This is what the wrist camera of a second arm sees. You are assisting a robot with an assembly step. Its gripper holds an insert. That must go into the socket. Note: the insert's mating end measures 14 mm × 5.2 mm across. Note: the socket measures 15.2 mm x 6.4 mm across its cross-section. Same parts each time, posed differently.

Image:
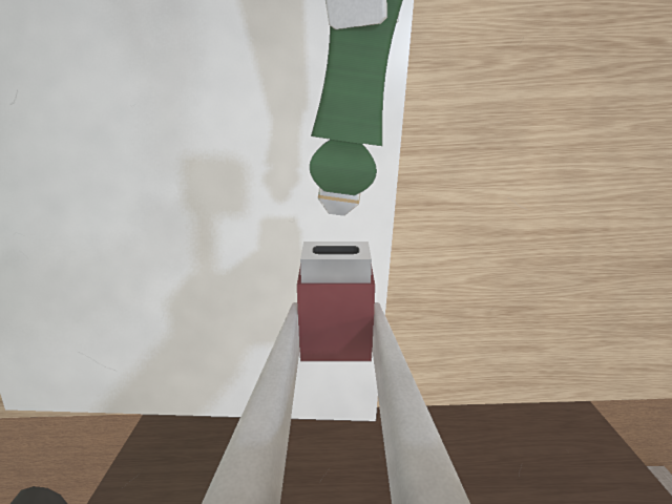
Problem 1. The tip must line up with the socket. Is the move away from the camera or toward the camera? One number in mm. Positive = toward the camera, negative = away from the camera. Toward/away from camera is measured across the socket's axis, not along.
5
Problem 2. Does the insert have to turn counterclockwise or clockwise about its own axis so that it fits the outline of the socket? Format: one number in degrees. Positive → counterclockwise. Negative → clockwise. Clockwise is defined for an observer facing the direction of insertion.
2
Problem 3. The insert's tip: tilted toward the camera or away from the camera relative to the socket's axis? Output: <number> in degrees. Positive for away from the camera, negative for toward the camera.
-7

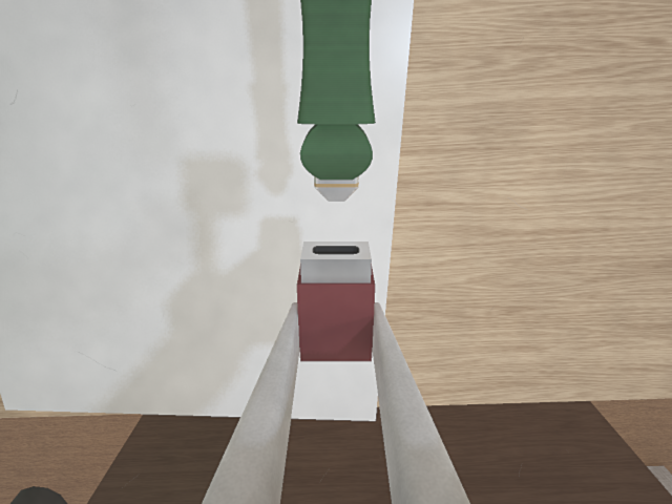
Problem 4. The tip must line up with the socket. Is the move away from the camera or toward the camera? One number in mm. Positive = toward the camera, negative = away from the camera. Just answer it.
0
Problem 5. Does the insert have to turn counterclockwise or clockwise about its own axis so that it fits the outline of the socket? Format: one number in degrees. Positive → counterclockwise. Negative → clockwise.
0
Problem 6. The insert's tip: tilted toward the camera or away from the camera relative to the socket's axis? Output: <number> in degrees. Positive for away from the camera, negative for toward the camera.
0

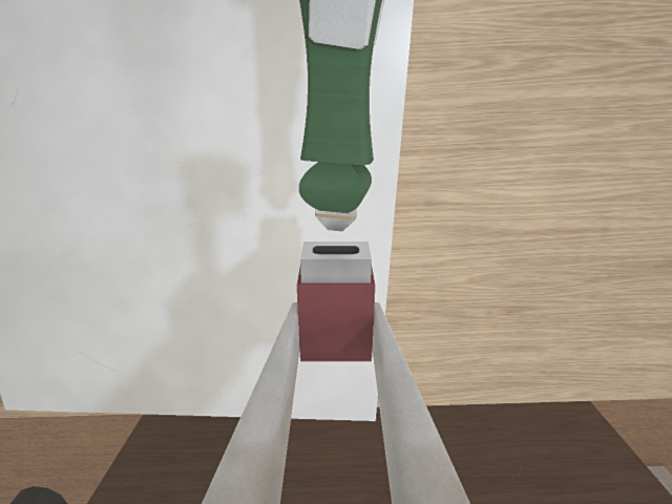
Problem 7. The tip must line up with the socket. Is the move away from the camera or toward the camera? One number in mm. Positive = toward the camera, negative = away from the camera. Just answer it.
5
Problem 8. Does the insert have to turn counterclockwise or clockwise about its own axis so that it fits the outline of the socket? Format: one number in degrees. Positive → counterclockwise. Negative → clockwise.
13
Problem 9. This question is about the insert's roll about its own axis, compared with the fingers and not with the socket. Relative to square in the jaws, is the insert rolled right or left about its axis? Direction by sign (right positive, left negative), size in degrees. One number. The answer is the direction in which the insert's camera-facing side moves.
0
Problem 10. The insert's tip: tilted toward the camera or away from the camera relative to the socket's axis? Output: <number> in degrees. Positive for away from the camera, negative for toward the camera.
0

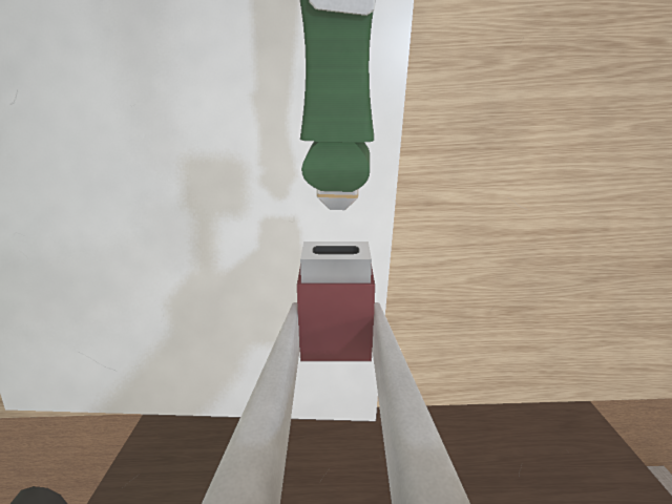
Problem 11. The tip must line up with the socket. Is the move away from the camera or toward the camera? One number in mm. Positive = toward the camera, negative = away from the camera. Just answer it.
7
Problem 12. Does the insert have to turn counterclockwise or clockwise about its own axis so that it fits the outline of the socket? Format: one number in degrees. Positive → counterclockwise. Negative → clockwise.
4
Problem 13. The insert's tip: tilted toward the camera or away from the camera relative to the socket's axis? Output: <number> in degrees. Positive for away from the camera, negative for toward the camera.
5

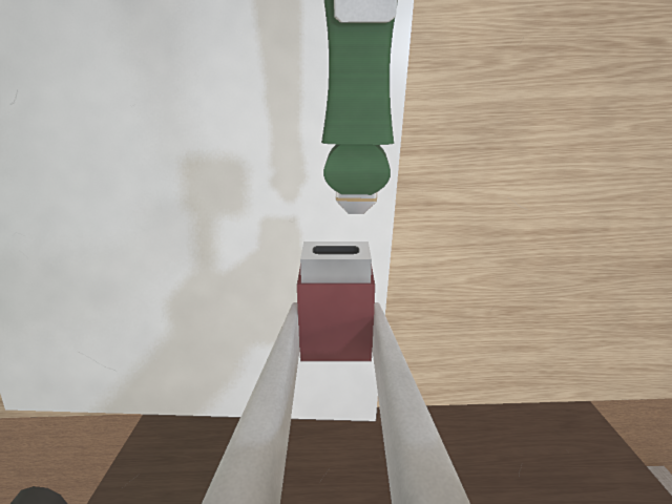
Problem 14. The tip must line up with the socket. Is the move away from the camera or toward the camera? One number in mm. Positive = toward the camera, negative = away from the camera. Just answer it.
8
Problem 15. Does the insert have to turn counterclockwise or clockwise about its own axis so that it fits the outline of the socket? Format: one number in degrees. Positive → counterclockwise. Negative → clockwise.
3
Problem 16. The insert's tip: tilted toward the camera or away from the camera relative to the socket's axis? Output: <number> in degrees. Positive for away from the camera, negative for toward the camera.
0

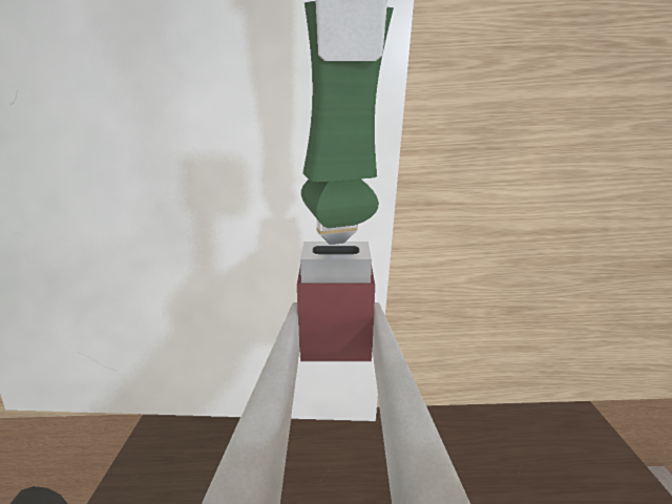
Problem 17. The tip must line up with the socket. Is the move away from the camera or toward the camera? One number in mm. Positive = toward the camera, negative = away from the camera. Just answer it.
3
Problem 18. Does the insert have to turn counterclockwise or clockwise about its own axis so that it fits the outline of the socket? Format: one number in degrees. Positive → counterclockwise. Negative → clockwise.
-21
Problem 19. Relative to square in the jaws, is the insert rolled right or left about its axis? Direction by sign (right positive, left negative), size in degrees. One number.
21
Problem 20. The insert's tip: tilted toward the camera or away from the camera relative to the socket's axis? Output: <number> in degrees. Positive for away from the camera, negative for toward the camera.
3

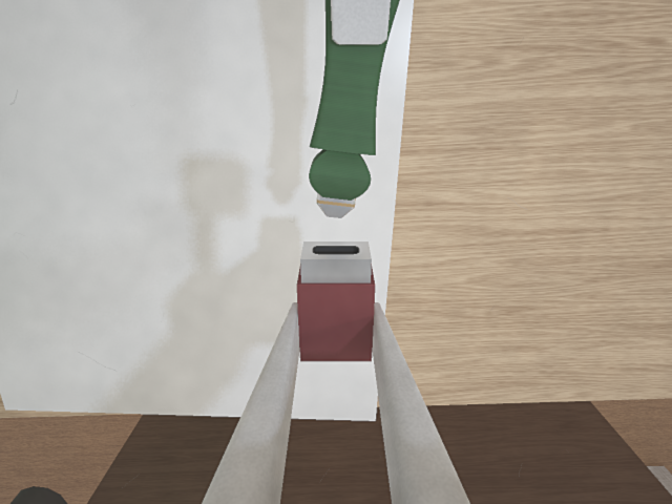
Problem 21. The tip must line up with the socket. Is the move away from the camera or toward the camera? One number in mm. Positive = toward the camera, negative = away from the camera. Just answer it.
15
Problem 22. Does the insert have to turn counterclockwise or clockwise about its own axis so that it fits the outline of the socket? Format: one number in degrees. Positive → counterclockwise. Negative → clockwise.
0
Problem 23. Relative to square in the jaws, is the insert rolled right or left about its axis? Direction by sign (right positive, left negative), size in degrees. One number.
0
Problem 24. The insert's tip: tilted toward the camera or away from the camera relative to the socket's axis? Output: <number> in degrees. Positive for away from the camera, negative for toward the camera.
-3

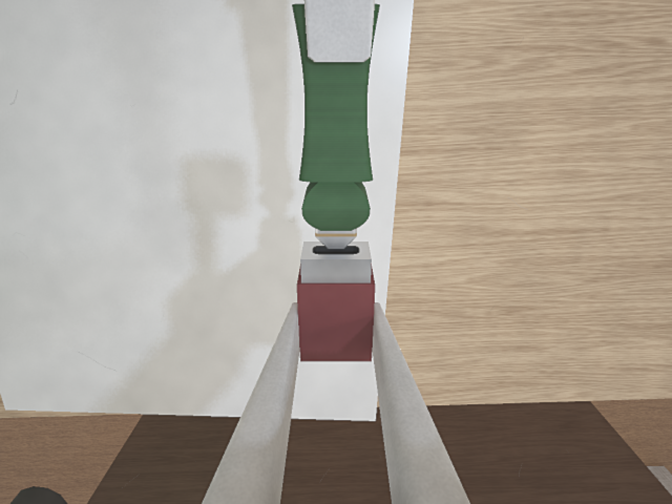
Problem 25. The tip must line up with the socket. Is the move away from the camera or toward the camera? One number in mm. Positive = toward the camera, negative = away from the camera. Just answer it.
0
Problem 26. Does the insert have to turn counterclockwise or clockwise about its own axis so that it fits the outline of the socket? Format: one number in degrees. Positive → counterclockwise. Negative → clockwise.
0
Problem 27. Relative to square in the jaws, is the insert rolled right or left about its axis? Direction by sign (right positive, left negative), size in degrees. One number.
0
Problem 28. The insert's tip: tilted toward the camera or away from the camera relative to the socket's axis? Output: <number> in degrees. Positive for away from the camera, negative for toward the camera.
0
